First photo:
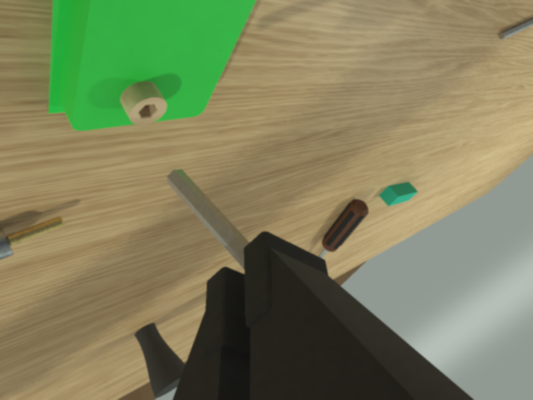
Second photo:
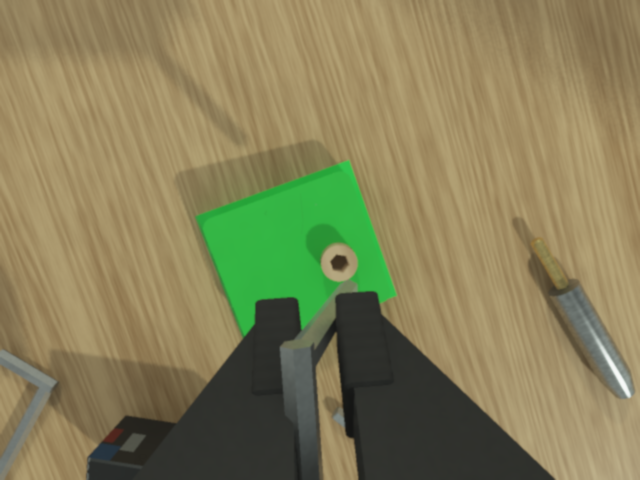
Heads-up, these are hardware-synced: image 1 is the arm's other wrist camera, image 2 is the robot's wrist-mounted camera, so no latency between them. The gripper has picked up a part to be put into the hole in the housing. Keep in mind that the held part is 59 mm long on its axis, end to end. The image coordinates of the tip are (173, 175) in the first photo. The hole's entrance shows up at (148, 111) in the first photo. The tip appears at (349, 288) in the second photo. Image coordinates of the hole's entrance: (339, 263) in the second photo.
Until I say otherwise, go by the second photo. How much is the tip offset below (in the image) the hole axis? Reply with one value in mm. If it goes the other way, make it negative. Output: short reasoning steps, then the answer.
Tip at (349, 288), hole at (339, 263)
Gap along the axis ≈ 21.8 mm
Pushed straight in, it lands at (343, 272)
Its miss has a component of 9.4 px toward the bottom of the picture
Scale that way ≈ 3.29 px/mm
Offset = 9.4 / 3.29 = 2.9 mm
Answer: 2.9

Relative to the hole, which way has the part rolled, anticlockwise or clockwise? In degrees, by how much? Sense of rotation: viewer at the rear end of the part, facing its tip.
16° clockwise

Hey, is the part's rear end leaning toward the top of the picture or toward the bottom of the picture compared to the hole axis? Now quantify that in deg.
2° up

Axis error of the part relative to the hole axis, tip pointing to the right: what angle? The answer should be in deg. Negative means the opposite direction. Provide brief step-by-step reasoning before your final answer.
Tip at (349, 288)
50 mm back along its center line: (308, 347)
If it were straight, that would be at (375, 358)
The difference has a component of 66.7 px to the left
At about 6.4 px/mm, that's 66.7 / 6.4 = 10.4 mm
Its rear end leans asin(10.4 / 50) = 12° that way, so its tip points to the right
Answer: 12

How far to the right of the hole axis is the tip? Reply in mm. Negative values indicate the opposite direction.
1.1
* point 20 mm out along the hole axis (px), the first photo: (181, 167)
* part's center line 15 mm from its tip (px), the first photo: (209, 214)
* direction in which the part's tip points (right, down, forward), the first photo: [-0.66, -0.65, 0.37]
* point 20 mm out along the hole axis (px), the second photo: (344, 276)
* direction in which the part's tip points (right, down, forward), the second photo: [0.18, -0.07, 0.98]
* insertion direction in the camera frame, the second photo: [-0.03, -0.10, 0.99]
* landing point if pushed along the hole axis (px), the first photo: (138, 112)
